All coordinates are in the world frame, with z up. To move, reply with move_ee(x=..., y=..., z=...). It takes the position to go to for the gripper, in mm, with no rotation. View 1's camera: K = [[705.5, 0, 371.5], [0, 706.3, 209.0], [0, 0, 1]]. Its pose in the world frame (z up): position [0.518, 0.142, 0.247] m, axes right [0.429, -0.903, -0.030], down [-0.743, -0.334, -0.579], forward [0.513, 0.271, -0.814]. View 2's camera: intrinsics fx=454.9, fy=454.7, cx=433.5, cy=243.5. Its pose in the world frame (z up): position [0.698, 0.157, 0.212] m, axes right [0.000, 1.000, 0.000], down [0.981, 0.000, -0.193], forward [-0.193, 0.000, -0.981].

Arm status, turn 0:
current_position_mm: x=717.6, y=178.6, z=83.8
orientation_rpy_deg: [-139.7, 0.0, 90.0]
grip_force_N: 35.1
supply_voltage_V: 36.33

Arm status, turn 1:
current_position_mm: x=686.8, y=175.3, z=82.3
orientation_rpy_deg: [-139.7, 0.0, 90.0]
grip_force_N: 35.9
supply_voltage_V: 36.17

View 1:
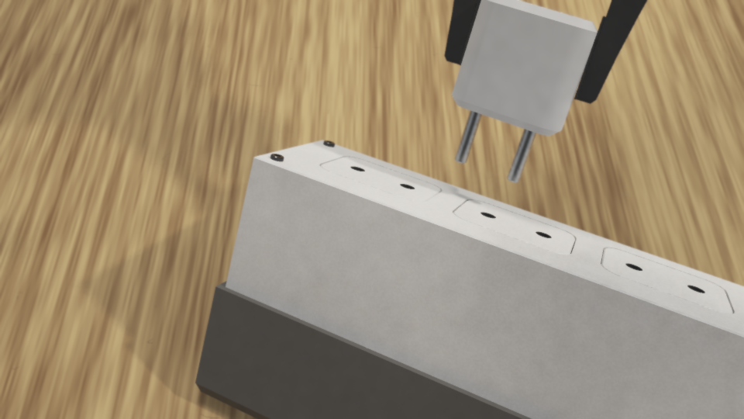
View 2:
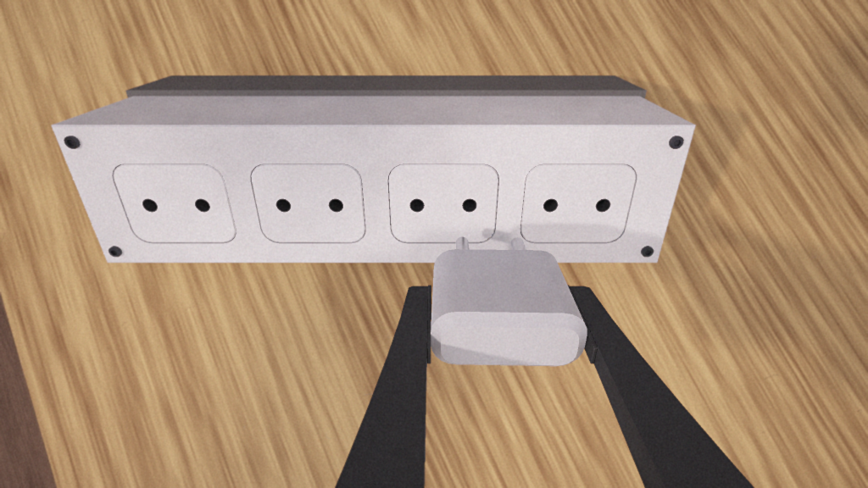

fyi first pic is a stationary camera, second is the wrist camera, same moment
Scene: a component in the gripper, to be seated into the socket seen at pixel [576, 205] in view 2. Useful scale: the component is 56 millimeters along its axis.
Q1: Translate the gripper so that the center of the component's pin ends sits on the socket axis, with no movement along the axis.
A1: move_ee(x=680.4, y=207.7, z=87.7)
